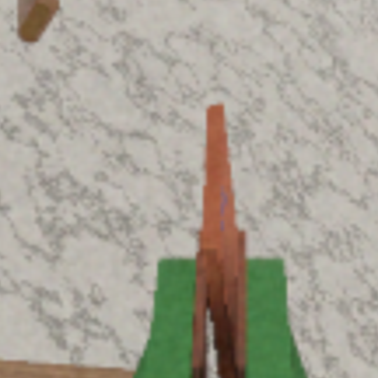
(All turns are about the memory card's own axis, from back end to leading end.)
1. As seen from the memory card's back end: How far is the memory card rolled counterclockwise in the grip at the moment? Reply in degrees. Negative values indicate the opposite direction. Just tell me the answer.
5.3
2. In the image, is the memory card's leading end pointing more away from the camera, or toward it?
away
